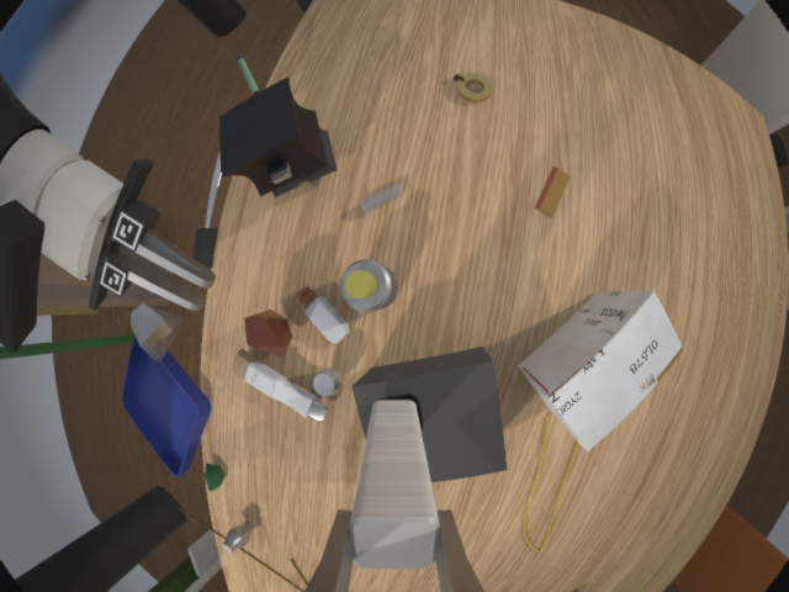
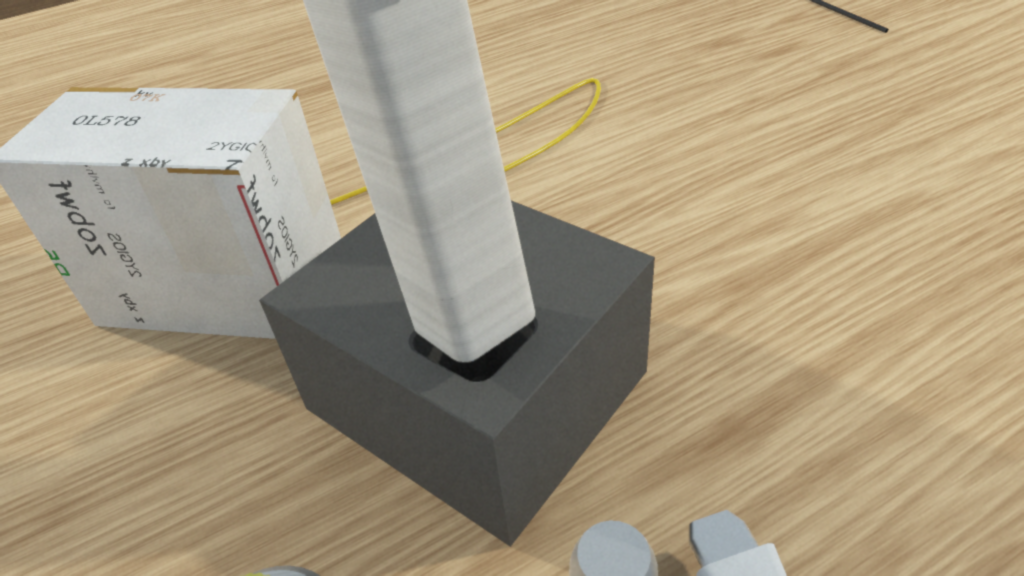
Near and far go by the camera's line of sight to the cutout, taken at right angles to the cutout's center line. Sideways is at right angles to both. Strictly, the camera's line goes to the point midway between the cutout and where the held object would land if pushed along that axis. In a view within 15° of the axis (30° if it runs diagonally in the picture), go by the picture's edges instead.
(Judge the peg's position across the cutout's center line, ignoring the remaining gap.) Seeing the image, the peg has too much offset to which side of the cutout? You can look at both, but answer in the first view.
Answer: The left
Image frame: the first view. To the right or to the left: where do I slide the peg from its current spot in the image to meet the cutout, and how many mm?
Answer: To the right, 2 mm
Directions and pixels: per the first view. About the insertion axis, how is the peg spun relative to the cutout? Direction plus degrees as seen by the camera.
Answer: CW 12.2°
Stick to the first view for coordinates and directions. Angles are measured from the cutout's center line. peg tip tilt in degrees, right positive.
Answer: -9.7
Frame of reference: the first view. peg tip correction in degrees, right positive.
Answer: 9.7
